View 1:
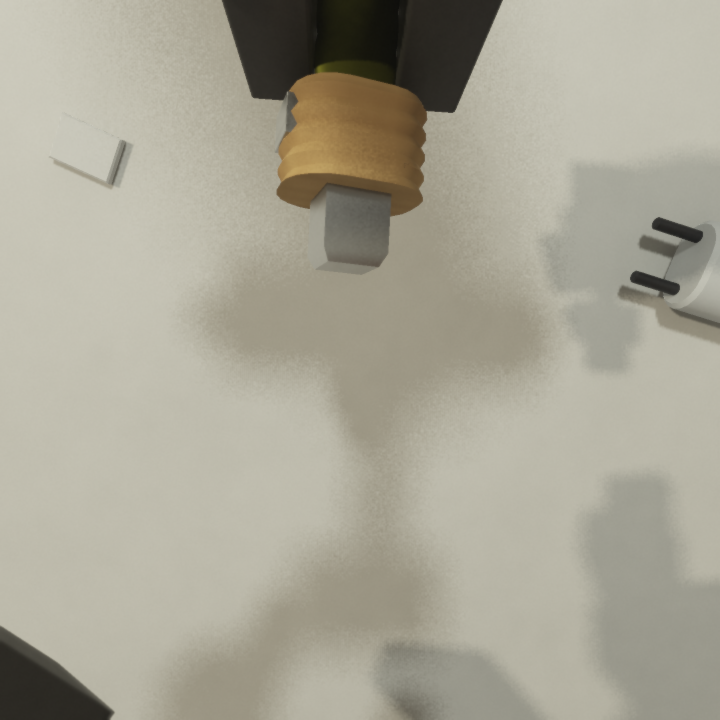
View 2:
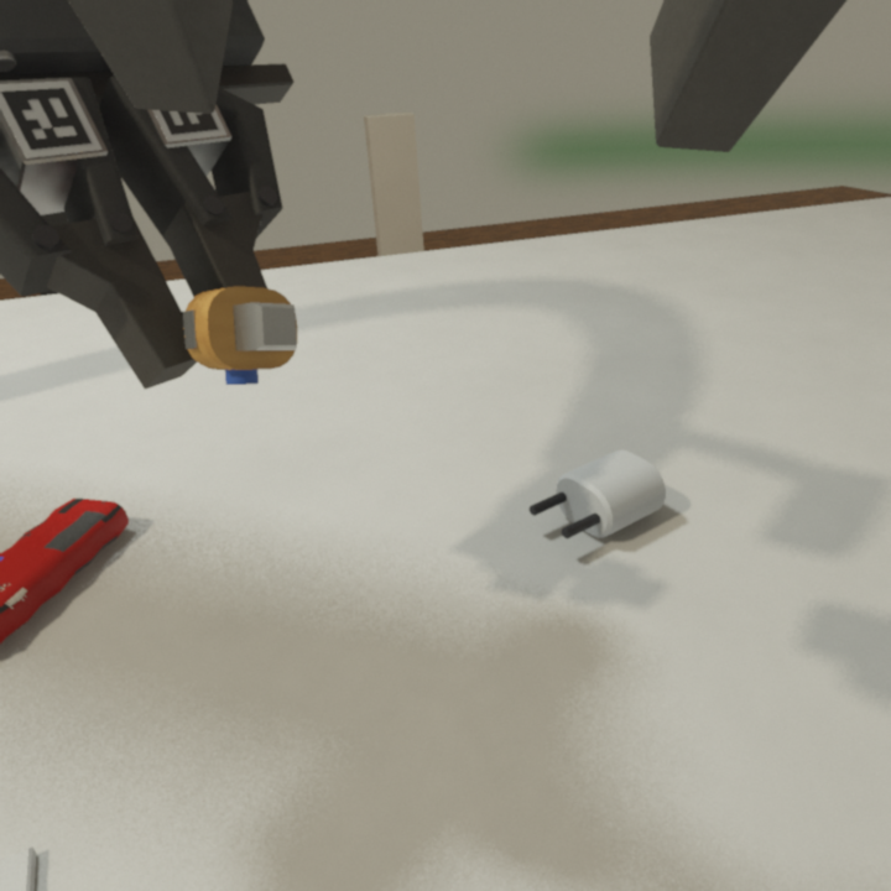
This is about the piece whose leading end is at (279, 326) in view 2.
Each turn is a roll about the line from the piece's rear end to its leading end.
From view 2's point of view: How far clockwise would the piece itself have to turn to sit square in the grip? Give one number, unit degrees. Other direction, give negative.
-17
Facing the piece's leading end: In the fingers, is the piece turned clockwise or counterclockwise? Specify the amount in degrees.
Clockwise, 17°
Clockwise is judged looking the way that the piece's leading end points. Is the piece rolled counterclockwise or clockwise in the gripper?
Counterclockwise
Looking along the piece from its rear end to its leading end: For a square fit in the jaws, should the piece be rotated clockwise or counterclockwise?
Clockwise
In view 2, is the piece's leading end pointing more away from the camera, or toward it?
Toward
